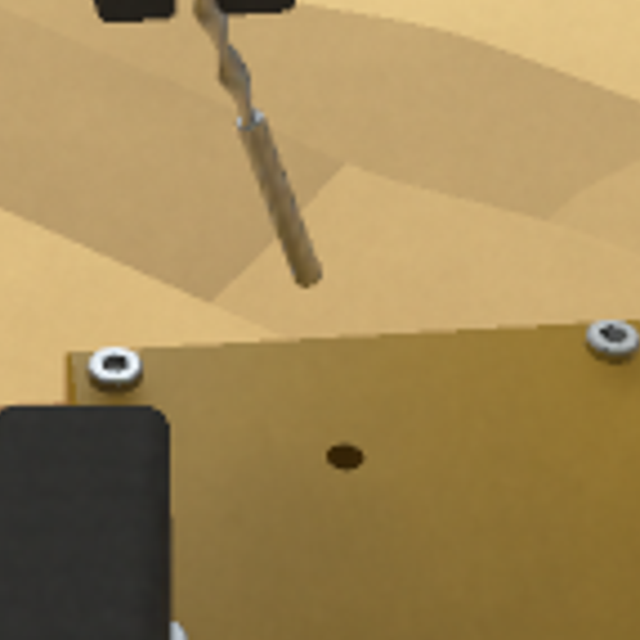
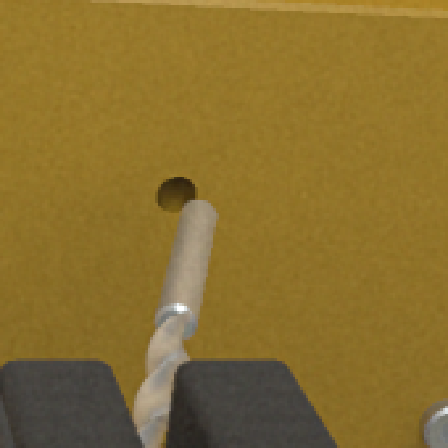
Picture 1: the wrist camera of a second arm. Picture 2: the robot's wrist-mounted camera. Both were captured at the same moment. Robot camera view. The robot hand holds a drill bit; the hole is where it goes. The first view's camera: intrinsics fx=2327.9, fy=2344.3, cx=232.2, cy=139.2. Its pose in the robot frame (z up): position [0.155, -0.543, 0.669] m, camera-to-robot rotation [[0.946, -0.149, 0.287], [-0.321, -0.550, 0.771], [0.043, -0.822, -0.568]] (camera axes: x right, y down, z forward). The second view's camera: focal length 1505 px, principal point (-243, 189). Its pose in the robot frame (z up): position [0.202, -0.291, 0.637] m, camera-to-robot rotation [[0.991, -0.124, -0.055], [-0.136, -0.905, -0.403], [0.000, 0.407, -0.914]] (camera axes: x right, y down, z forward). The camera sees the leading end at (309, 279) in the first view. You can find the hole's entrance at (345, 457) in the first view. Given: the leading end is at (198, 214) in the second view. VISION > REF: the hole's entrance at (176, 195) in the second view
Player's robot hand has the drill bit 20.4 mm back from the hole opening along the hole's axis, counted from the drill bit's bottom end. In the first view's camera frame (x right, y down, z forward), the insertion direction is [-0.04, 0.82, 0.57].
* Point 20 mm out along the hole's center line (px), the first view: (358, 319)
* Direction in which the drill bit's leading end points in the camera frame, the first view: [0.29, 0.76, 0.58]
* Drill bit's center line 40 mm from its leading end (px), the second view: (152, 430)
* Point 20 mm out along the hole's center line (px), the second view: (229, 280)
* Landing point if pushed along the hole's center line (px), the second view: (147, 133)
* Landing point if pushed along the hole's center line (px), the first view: (298, 418)
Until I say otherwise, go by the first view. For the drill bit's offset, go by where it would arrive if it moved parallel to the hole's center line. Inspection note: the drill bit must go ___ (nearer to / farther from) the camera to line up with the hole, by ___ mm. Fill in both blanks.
Nearer to, 5.8 mm
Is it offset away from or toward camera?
Away
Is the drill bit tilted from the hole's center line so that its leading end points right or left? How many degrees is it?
Right, 19.2°
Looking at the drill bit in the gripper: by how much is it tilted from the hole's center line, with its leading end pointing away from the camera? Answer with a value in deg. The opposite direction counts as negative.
4.4
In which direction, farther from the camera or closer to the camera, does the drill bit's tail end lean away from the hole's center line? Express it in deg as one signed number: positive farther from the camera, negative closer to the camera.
-4.4
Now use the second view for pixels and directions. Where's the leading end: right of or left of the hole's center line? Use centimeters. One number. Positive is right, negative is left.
-0.39
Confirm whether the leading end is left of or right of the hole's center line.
Left
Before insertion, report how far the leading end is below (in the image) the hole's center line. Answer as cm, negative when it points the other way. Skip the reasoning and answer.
-0.71
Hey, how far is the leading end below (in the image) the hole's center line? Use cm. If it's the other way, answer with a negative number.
-0.71
